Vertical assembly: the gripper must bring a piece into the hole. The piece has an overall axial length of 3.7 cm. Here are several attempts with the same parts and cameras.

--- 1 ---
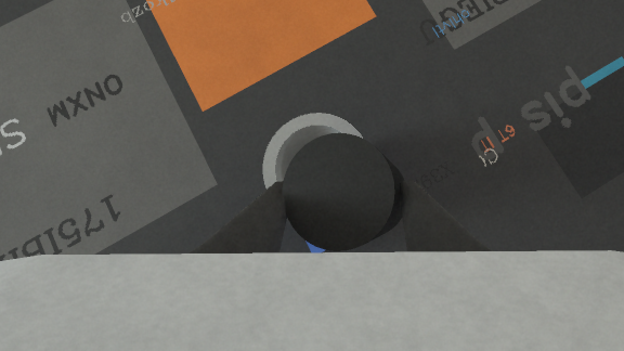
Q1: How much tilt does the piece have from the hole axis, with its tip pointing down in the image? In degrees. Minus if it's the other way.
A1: -1.5

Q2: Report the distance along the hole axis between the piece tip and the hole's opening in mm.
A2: Hard to tell from nearly end-on: about 0 to 14 mm. A side view would help.

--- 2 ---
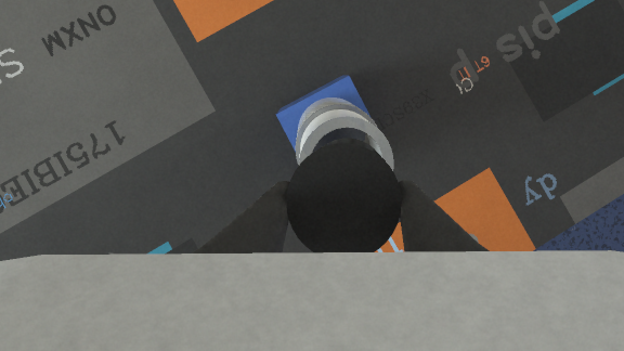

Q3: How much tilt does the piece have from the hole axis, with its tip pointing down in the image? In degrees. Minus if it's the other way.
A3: 2.1

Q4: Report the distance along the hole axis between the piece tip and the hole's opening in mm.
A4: Hard to tell from nearly end-on: about 20 to 41 mm. A side view would help.
